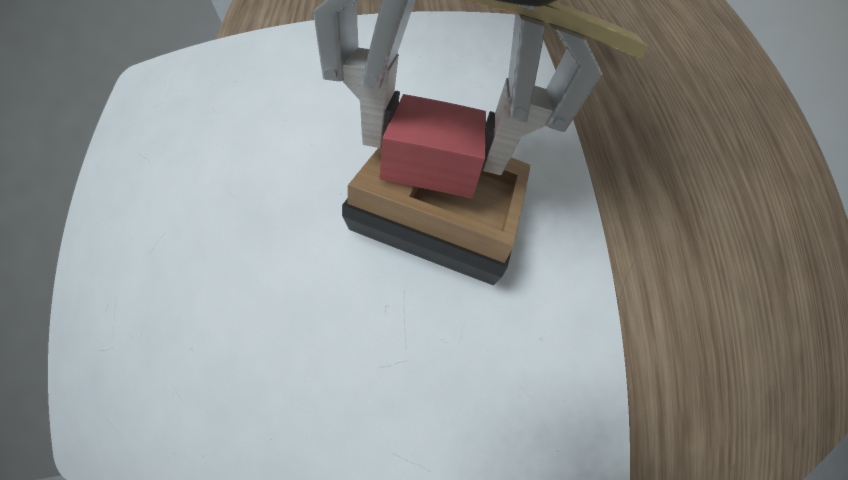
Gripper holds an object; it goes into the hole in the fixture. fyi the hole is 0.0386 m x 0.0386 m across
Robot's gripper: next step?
Twist the object 11° clockwise, as seen from its rear end. Shift the object 17.3 mm right and 5.6 mm toward the camera. Then push it straight in.
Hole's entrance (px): x=468, y=184
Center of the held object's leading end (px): x=432, y=161
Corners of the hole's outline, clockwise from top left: x=439, y=146, x=517, y=175, x=503, y=231, x=408, y=196
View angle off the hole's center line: 51°
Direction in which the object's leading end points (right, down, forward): [-0.14, 0.64, 0.76]
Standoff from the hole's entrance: 2.3 mm
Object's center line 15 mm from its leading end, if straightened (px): x=438, y=132
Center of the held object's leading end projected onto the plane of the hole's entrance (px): x=431, y=165
